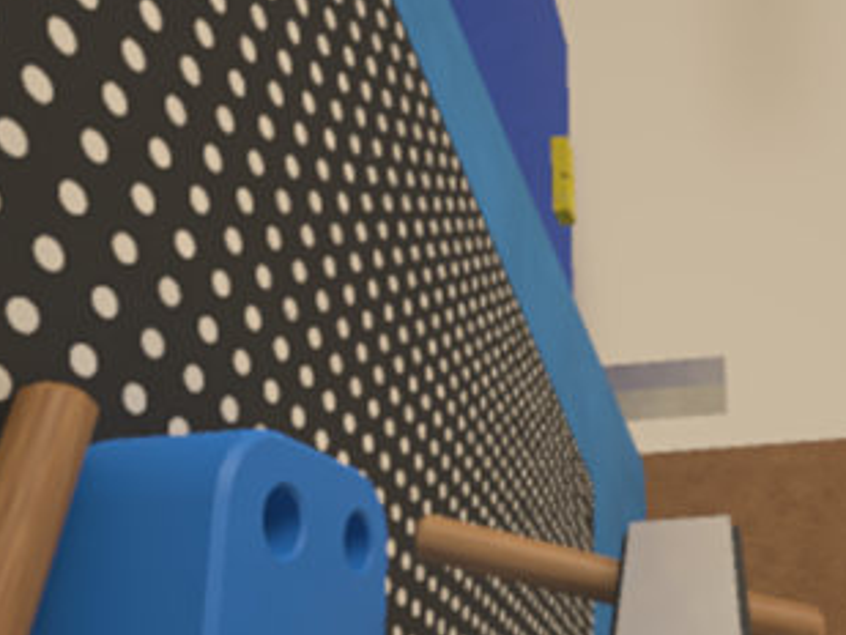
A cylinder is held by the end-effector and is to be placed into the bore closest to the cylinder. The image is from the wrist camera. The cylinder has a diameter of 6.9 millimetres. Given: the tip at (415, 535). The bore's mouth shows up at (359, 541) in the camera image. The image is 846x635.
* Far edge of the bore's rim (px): (372, 540)
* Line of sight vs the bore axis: 65°
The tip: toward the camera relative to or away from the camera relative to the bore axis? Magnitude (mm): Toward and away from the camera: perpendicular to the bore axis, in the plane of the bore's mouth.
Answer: Away, 0.9 mm
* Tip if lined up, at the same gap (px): (413, 538)
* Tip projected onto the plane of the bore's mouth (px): (362, 538)
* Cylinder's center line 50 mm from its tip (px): (741, 613)
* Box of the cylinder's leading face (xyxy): [410, 519, 421, 550]
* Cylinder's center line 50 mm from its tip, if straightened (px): (756, 510)
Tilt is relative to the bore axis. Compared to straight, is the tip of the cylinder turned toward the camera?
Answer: Yes
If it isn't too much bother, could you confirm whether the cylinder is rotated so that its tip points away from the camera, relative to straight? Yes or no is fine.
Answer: No
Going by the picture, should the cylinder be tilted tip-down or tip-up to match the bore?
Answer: tip-down
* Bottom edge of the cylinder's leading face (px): (411, 550)
